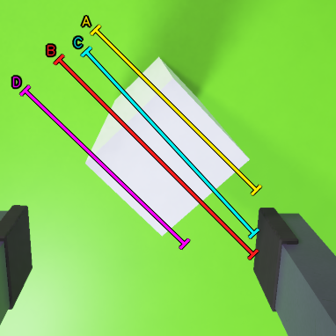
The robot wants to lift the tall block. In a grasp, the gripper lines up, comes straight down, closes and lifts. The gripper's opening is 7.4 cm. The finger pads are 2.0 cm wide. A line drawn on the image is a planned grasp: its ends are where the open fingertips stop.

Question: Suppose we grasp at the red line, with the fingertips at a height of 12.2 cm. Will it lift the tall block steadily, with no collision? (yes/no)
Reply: no
